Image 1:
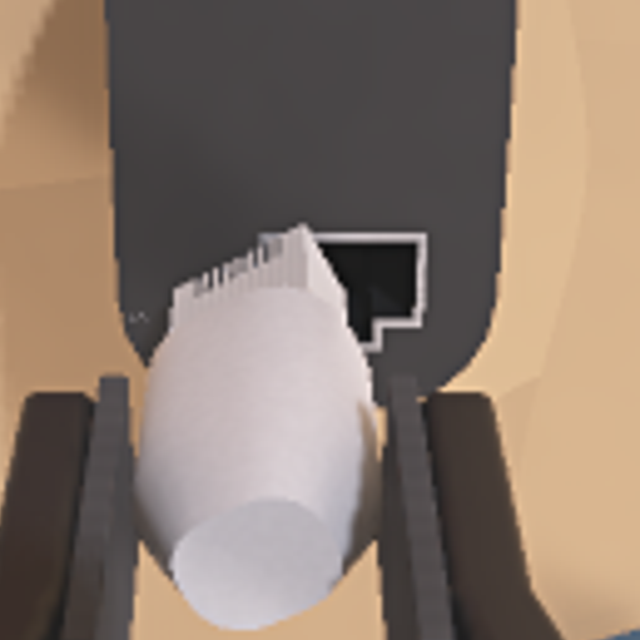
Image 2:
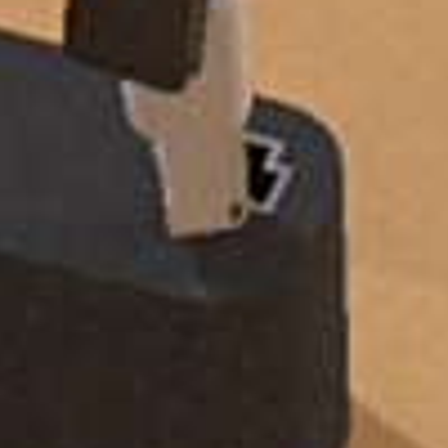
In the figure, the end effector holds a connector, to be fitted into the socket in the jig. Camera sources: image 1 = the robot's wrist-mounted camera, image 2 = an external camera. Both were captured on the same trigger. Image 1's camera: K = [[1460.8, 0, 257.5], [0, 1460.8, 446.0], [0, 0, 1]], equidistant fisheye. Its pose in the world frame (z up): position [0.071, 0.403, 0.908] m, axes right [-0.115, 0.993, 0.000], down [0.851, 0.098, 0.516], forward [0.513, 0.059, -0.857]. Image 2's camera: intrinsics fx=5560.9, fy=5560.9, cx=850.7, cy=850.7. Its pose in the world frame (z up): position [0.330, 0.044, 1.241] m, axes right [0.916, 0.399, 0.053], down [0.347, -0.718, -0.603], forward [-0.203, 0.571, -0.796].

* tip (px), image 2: (193, 194)
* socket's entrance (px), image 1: (342, 280)
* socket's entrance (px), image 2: (224, 176)
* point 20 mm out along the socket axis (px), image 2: (217, 44)
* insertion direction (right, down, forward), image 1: [0.00, -0.52, 0.86]
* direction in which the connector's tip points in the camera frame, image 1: [0.00, -0.51, 0.86]
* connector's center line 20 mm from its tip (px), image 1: (258, 413)
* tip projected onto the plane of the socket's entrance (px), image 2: (195, 217)
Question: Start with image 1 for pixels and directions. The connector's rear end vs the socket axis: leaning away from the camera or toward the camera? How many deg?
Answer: 1 deg toward
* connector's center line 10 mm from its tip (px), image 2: (189, 128)
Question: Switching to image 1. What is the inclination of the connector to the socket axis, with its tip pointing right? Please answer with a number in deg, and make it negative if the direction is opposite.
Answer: 0
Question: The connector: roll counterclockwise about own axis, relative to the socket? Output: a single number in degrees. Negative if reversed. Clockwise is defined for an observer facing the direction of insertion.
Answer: +29
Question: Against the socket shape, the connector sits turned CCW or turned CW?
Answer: CCW
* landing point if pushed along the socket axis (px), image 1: (259, 271)
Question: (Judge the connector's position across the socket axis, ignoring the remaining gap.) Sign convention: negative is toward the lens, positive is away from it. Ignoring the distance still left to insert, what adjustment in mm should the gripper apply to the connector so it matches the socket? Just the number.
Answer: 1
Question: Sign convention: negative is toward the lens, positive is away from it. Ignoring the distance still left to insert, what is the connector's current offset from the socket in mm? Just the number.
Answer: -1
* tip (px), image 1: (259, 289)
